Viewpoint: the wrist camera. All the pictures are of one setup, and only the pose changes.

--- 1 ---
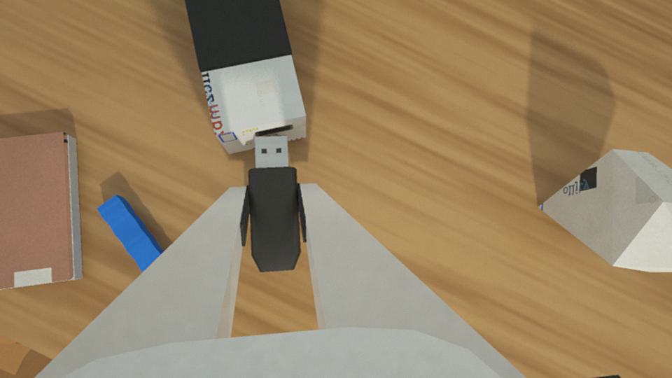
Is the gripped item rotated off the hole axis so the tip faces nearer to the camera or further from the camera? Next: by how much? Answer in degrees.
nearer, 2.1°

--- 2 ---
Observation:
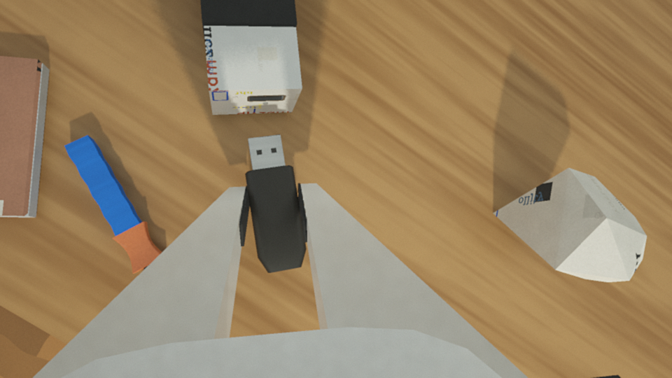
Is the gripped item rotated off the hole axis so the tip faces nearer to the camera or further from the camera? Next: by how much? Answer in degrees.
nearer, 0.2°

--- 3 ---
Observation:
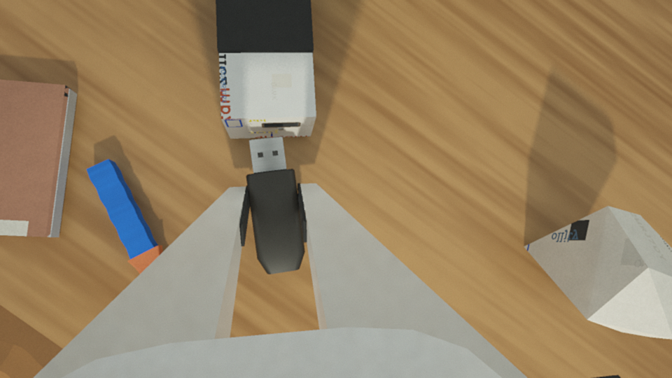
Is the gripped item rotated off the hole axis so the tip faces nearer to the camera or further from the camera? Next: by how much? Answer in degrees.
nearer, 9.8°
